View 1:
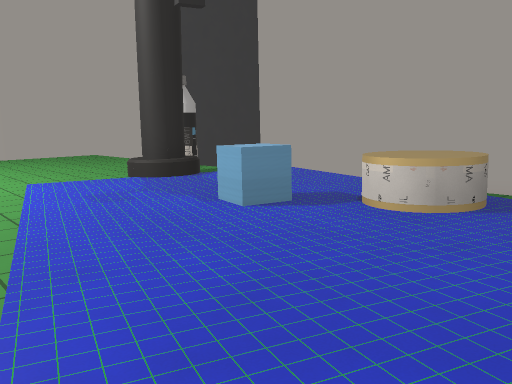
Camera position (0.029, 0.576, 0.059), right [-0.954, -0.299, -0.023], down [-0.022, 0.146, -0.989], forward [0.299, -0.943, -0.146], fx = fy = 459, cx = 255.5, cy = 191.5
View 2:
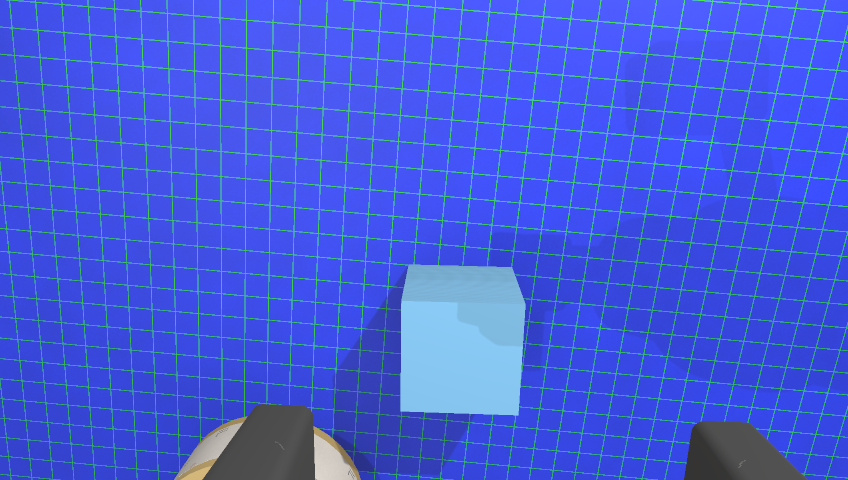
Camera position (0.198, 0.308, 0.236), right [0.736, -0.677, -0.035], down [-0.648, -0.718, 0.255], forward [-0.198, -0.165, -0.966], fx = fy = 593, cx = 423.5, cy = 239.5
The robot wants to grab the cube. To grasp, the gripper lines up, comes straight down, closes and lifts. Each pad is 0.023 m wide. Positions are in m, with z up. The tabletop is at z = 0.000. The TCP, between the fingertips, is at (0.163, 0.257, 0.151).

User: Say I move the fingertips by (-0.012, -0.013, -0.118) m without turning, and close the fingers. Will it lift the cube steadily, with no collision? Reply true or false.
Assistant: true

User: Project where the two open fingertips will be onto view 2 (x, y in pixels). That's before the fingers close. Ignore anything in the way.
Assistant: (385, 307) and (550, 312)

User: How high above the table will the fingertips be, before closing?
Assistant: 0.033 m
